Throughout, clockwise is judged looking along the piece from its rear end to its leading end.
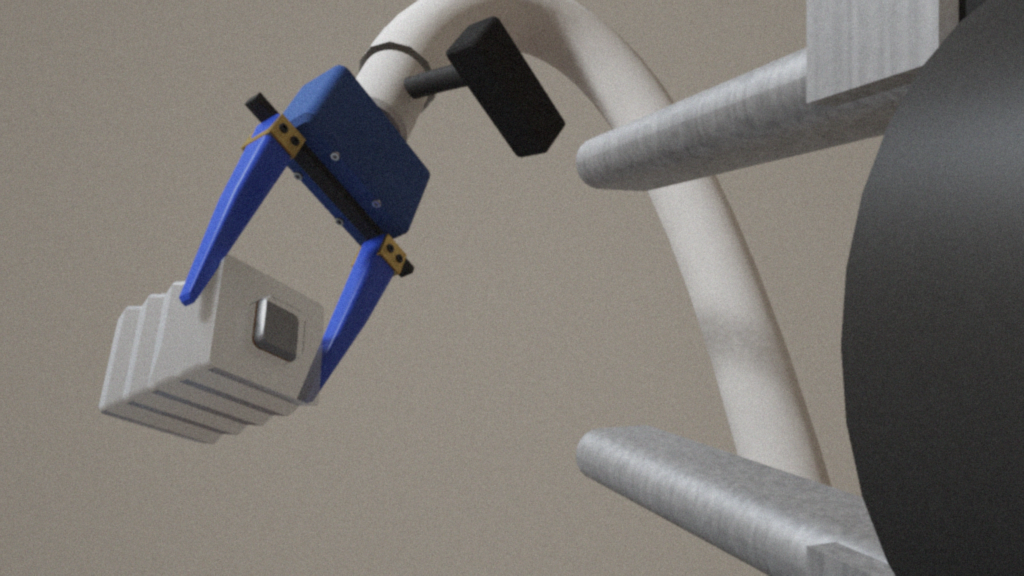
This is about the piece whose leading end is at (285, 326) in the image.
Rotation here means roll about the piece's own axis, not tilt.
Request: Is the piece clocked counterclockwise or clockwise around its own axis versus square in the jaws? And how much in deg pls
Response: 20° clockwise
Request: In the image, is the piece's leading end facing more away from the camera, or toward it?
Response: Toward
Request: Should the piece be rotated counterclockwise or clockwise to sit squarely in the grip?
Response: Counterclockwise
